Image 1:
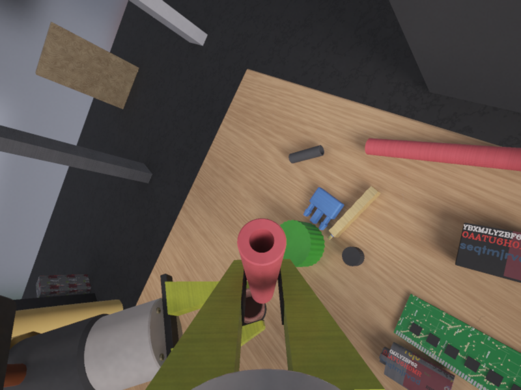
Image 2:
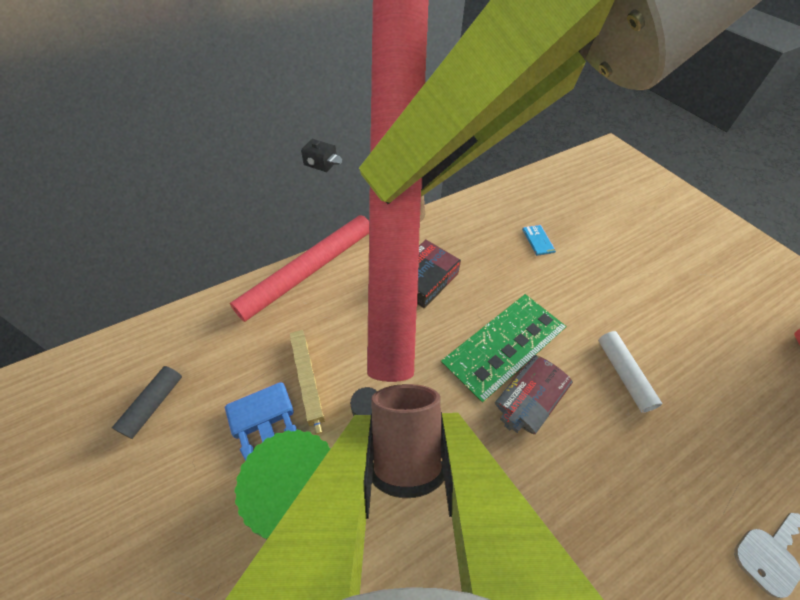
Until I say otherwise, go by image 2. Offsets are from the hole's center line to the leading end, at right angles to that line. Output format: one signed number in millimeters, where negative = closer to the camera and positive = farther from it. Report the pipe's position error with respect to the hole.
12.0

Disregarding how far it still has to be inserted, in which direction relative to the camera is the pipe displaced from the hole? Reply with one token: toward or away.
away

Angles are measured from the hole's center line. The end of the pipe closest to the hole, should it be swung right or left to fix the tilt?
It should be swung right.

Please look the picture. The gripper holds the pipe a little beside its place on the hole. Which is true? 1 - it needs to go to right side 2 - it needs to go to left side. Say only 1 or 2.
1
